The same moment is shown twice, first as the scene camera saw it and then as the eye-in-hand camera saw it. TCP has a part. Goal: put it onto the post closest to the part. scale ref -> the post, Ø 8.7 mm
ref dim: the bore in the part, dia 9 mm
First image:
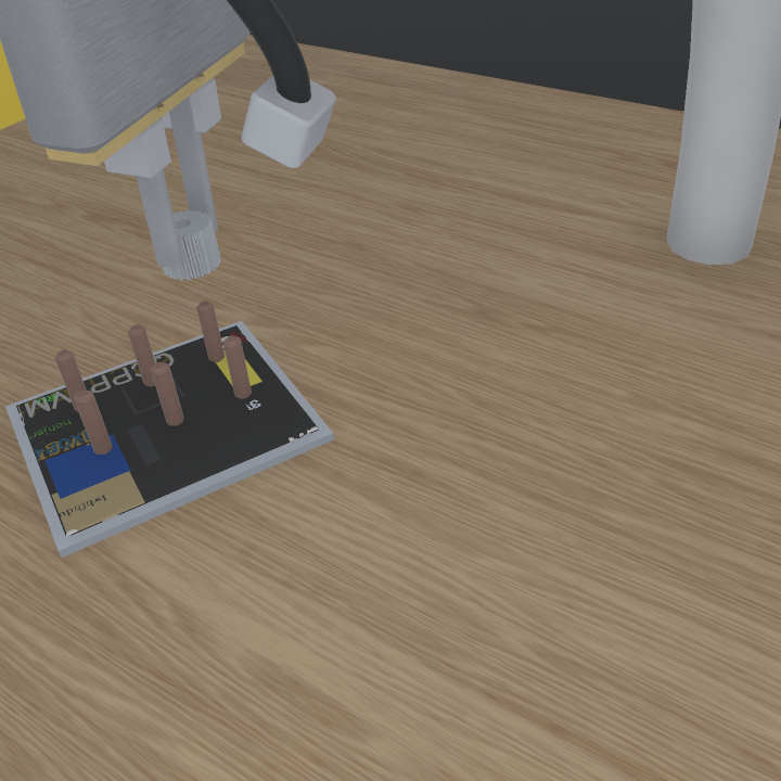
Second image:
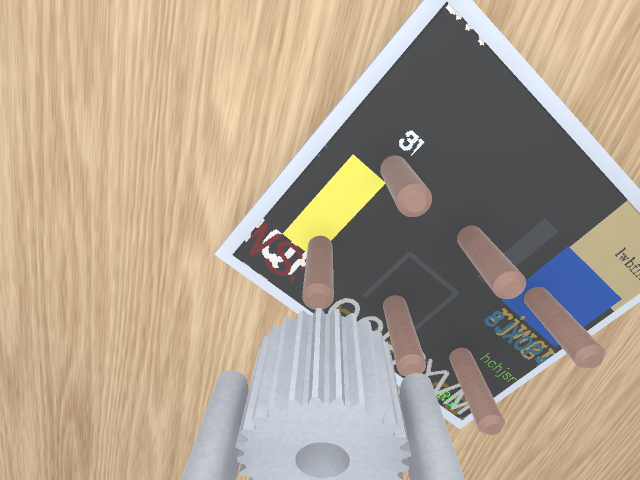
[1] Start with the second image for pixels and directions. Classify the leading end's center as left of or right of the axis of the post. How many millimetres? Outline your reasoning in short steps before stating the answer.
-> Leading end at (324, 363), post at (317, 300)
Gap along the axis ≈ 24.4 mm
Pushed straight on, it lands at (325, 301)
Its miss has a component of 7.3 px right
Scale that way ≈ 3.69 px/mm
Offset = 7.3 / 3.69 = 2.0 mm
So: right, 2.0 mm
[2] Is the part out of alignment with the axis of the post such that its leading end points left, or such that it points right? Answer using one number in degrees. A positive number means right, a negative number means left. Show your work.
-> Leading end at (324, 363)
20 mm back along its center line: (322, 447)
If it were straight, that would be at (323, 444)
The difference has a component of 0.4 px left
At about 5.91 px/mm, that's 0.4 / 5.91 = 0.1 mm
Its rear end leans asin(0.1 / 20) = 0° that way
So: 0
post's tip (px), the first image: (204, 303)
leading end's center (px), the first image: (192, 264)
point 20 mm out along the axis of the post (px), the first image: (196, 270)
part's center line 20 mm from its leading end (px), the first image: (182, 228)
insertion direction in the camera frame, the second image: [0.02, -0.41, 0.91]
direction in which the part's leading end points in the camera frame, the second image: [0.02, -0.44, 0.90]
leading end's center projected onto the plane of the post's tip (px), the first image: (201, 305)
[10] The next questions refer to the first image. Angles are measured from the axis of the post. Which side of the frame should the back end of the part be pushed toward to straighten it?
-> Right
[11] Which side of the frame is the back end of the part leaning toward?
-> Left
